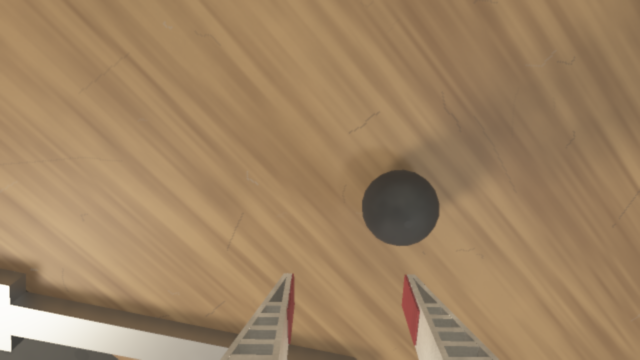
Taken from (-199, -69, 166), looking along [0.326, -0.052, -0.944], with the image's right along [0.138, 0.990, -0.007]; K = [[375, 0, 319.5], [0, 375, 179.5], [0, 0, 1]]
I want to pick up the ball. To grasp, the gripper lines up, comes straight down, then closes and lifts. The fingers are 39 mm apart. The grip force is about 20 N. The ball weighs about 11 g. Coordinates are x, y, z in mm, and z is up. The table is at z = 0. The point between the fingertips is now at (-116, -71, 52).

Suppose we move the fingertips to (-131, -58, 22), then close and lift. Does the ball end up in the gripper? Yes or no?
No

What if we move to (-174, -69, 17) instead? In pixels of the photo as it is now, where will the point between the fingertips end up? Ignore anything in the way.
(331, 115)
